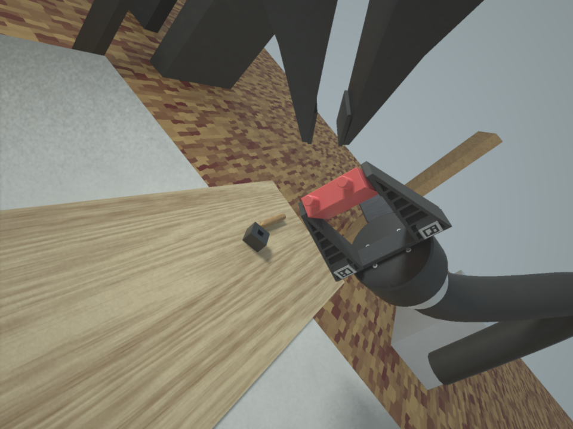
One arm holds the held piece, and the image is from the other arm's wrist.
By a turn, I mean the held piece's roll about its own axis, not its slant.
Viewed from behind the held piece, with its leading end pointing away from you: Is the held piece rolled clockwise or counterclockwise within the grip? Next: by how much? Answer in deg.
4° counterclockwise

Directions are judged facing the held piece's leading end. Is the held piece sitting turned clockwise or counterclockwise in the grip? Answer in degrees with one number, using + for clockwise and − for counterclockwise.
4

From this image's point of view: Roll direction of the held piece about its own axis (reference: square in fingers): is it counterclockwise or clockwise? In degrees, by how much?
4° clockwise
